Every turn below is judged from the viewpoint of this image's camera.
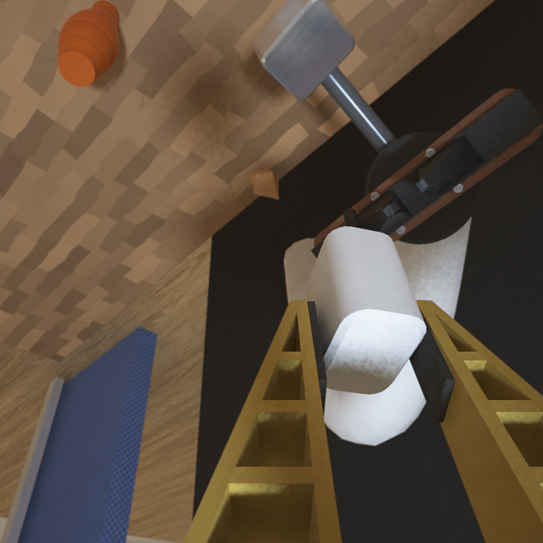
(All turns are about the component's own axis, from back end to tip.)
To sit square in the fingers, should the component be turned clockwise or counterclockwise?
counterclockwise
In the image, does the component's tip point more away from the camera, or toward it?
away
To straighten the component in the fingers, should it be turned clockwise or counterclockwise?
counterclockwise
